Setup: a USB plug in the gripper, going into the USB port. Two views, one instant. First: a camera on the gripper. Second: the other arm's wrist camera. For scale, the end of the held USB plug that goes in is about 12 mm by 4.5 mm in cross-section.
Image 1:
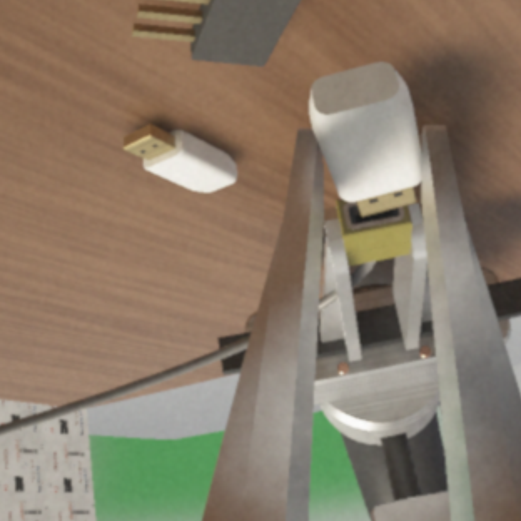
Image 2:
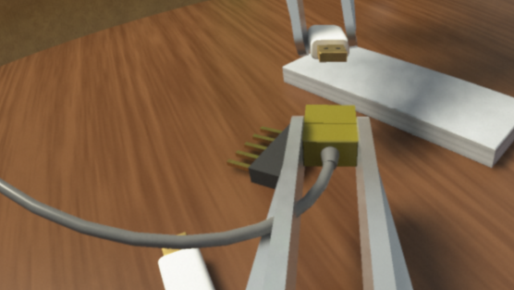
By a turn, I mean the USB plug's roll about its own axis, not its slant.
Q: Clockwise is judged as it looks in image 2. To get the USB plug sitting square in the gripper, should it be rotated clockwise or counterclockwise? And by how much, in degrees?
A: Counterclockwise, 11 degrees

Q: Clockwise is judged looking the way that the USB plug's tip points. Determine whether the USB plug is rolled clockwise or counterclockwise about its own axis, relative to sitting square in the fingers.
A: Counterclockwise
